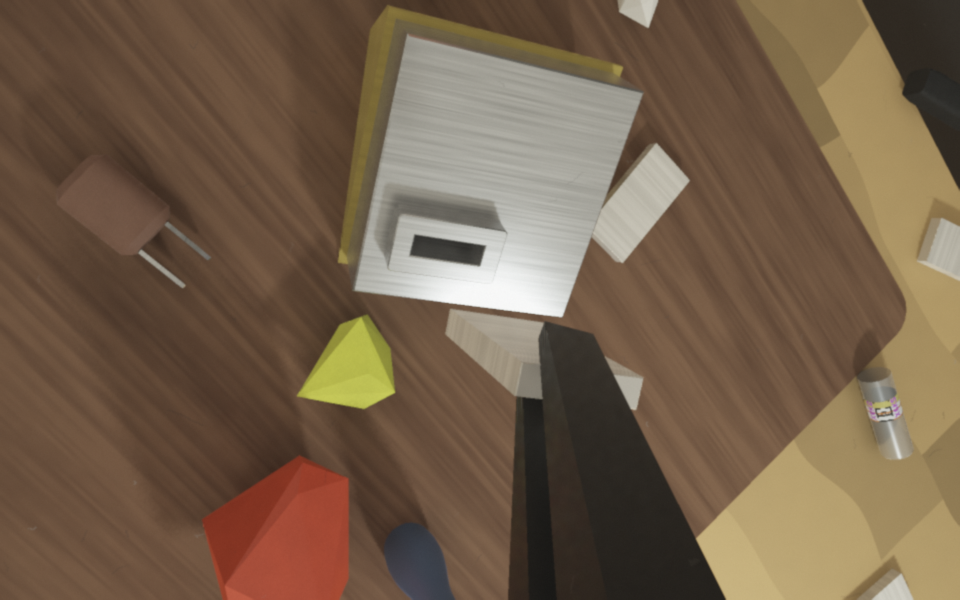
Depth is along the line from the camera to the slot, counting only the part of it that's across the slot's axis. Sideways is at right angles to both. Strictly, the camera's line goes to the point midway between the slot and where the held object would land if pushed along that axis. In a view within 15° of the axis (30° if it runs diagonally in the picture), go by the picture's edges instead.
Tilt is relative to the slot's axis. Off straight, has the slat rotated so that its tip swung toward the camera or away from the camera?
Away from the camera
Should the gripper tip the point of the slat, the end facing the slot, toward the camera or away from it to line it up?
Toward the camera
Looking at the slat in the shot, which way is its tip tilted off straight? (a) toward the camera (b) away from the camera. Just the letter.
b
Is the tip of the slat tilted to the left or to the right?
The tip is tilted to the left.
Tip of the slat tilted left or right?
Left
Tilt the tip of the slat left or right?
Right
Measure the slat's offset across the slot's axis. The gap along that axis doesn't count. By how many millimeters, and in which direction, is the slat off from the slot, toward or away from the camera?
20.0 mm toward the camera
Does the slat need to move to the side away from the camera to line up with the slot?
Yes
